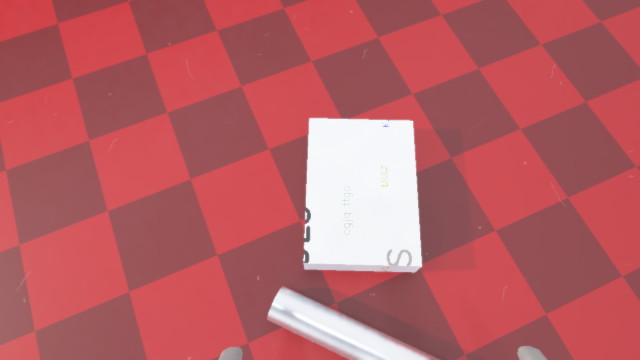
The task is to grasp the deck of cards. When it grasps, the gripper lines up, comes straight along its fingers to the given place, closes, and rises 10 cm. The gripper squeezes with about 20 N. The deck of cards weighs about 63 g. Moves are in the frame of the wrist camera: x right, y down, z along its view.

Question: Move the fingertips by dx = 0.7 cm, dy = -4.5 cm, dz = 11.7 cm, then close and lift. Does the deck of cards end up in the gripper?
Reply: Yes

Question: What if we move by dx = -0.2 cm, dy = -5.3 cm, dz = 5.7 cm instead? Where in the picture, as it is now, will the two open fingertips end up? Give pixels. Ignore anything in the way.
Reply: (262, 167) and (449, 167)

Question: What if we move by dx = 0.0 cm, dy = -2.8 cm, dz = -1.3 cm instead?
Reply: (232, 258) and (542, 257)

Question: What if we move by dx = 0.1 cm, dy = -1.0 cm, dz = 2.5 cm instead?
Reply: (258, 290) and (485, 290)

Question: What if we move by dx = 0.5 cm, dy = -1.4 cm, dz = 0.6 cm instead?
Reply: (262, 294) and (523, 293)

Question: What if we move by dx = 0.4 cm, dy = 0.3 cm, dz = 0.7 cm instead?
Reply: (259, 351) and (519, 350)
